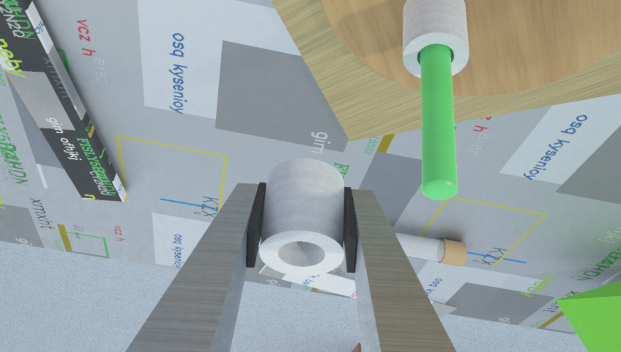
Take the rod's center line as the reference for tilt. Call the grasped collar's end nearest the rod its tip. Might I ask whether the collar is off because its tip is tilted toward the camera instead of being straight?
No
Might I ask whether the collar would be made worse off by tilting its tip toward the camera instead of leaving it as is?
No
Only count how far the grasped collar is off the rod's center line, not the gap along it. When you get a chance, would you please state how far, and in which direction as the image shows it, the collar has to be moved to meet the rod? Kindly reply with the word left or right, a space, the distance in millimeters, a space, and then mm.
right 32 mm
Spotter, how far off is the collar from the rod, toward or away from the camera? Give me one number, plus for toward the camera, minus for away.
+5 mm
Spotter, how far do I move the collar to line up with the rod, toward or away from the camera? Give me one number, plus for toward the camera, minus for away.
-5 mm
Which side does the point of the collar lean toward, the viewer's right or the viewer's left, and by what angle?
The viewer's left, 4°
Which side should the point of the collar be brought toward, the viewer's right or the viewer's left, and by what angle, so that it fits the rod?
The viewer's right, 4°
